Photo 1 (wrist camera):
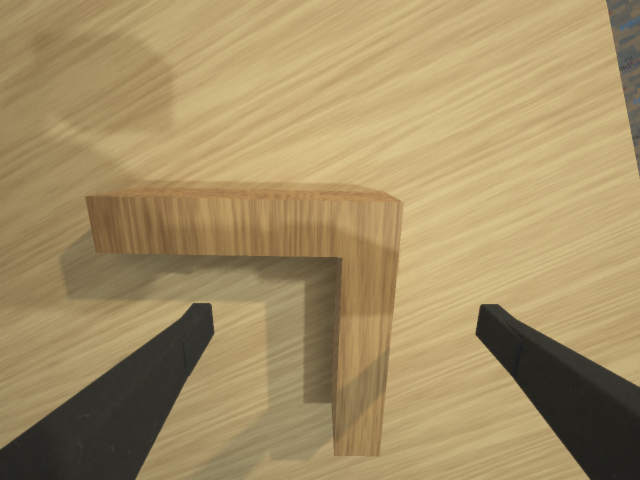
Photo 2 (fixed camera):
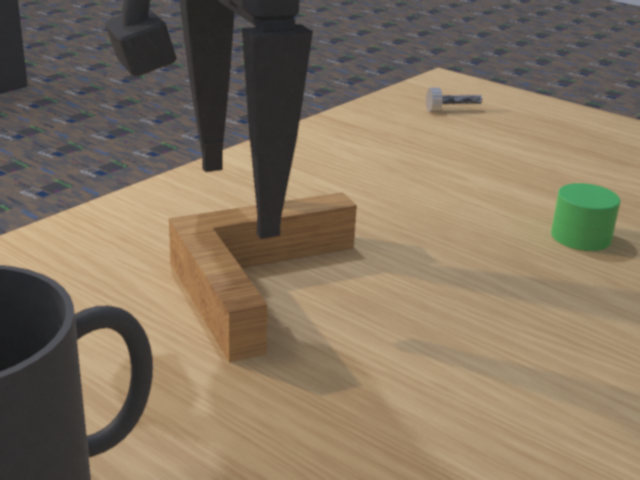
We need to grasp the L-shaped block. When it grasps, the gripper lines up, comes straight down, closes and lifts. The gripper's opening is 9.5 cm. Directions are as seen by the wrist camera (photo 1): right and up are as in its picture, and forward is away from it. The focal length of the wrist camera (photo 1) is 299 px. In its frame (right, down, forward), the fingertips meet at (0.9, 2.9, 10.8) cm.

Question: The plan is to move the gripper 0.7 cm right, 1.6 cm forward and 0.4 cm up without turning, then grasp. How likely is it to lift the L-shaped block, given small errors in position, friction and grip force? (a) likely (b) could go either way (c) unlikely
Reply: b

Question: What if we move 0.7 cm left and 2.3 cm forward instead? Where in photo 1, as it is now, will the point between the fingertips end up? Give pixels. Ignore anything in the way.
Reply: (325, 305)

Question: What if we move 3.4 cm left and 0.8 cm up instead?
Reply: (252, 297)

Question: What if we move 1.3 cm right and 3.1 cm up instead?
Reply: (380, 233)

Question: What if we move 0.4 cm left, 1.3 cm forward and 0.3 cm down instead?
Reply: (331, 318)

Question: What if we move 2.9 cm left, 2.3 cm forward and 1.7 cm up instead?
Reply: (275, 266)

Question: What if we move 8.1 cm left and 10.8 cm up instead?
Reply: (122, 19)

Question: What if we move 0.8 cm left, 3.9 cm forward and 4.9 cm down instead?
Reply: (323, 397)

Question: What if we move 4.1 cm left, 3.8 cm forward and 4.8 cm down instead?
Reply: (254, 396)
